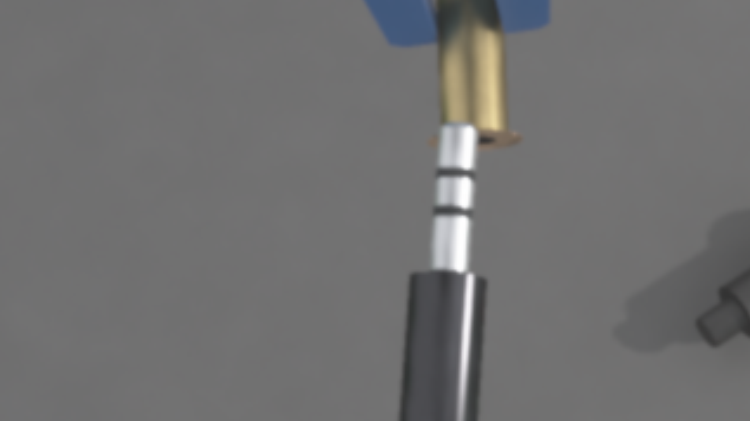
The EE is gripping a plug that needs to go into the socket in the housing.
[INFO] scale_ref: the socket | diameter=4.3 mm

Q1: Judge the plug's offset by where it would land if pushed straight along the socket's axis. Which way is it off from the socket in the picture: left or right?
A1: Left

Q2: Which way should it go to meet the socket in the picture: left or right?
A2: Right

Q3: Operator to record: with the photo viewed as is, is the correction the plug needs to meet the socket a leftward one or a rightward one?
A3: Rightward

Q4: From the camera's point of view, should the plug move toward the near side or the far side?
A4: Toward the far side.

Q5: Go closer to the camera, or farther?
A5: Farther.

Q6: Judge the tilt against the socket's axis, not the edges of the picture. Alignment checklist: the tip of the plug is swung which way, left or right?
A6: right

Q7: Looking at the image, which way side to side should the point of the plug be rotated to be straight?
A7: Left
